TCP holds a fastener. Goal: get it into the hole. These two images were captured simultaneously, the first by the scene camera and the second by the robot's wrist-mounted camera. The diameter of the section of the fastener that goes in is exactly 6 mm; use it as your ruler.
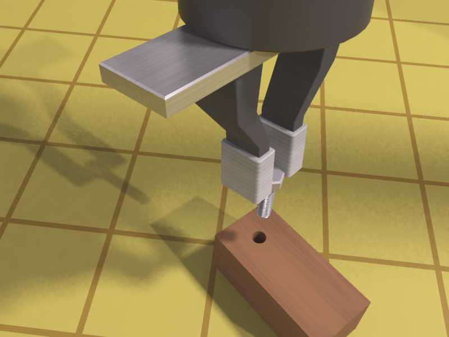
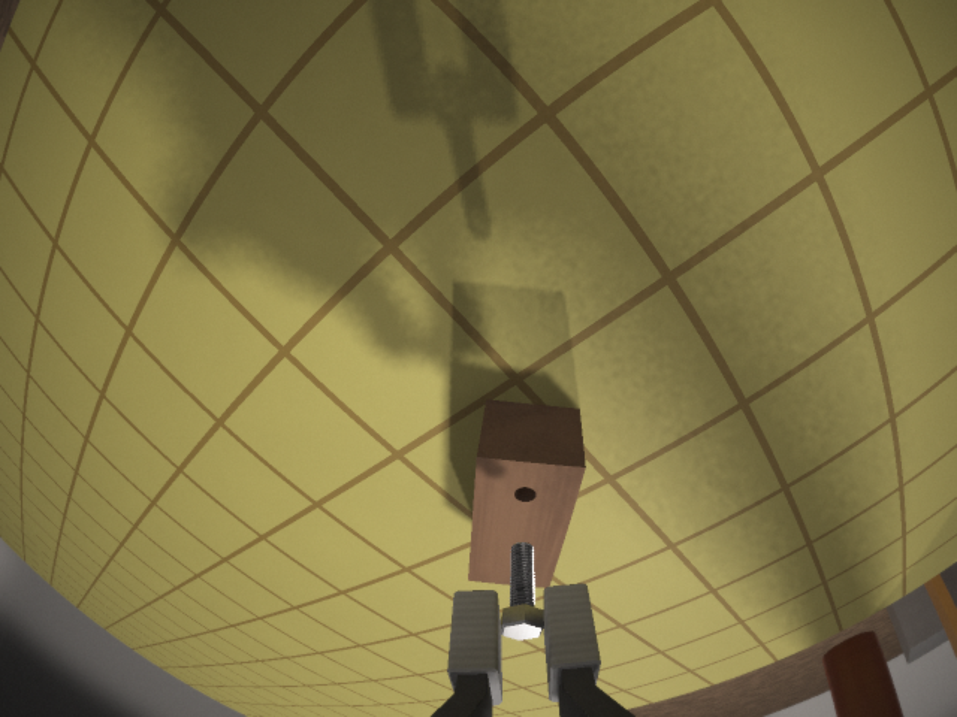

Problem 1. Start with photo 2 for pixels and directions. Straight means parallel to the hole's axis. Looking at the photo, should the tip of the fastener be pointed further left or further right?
It should be pointed further right.

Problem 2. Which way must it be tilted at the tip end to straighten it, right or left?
right

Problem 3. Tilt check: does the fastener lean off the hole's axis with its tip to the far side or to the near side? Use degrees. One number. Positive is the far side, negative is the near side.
0

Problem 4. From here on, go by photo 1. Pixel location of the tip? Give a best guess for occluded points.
(263, 212)

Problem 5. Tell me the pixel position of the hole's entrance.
(259, 237)

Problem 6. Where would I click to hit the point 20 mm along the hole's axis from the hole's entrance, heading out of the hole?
(263, 211)

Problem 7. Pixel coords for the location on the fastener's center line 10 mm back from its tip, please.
(266, 197)

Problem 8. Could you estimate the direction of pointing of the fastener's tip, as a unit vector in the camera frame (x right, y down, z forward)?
[-0.07, 0.66, 0.75]

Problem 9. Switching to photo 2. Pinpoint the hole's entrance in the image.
(525, 494)

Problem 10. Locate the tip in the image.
(522, 547)

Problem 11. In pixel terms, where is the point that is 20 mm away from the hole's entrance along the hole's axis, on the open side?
(522, 550)

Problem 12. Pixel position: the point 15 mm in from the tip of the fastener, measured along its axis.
(522, 597)

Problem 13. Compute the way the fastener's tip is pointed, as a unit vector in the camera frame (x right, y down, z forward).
[0.06, -0.52, 0.85]

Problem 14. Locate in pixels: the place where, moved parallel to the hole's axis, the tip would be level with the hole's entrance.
(525, 495)

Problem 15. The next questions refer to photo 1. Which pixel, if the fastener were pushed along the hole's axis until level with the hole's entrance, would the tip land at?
(259, 237)
